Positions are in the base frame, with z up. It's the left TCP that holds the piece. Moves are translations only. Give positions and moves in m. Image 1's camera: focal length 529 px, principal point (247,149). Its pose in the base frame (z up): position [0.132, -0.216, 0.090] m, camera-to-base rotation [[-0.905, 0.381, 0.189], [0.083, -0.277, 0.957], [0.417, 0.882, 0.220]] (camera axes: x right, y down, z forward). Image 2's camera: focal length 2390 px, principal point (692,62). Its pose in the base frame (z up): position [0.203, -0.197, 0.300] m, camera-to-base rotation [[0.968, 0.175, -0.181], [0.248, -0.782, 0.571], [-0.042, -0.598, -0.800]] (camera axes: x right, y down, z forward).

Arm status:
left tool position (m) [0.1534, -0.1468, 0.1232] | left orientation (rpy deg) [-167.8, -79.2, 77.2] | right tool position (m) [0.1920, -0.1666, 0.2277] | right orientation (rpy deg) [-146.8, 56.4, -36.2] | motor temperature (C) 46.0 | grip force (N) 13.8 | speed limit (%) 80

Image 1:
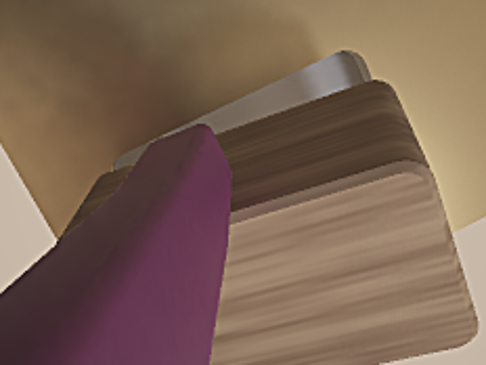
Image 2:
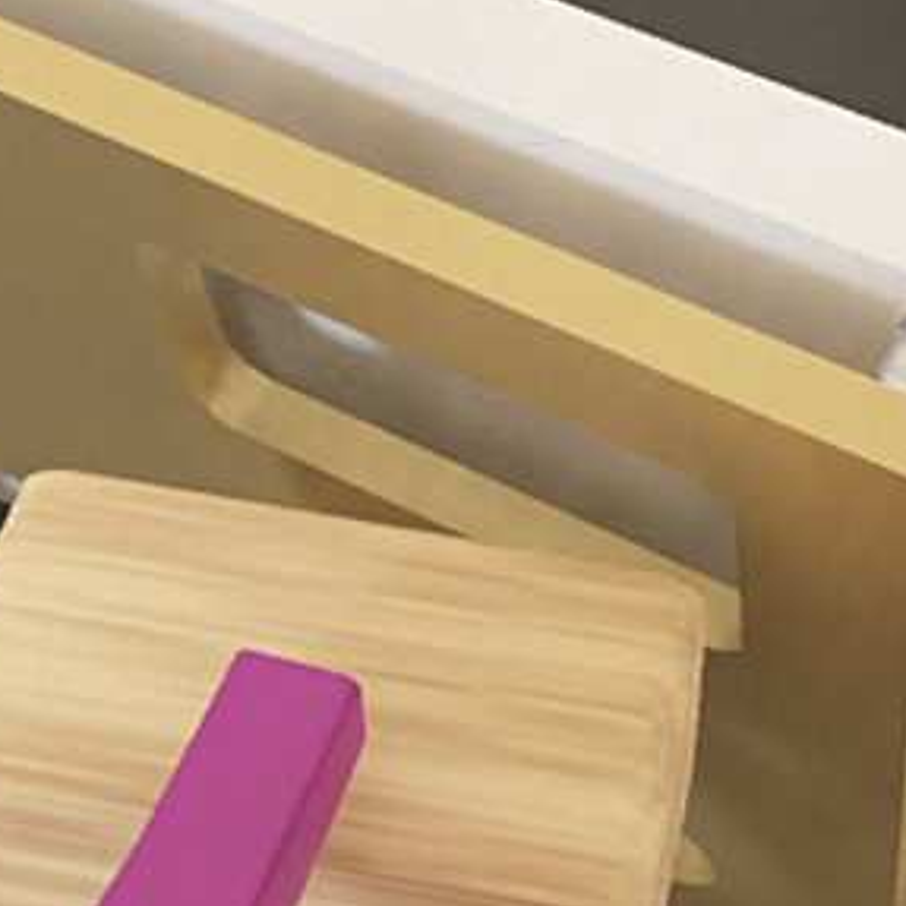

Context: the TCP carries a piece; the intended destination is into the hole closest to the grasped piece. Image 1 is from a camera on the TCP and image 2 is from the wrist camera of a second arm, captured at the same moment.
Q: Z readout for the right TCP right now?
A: 0.2277 m
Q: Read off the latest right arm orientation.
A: [-146.8, 56.4, -36.2]
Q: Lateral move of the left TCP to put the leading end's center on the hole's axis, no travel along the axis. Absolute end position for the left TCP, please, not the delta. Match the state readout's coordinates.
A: [0.1507, -0.1462, 0.1234]
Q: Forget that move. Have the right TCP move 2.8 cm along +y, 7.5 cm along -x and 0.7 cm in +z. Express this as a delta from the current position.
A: [-0.0750, 0.0280, 0.0070]
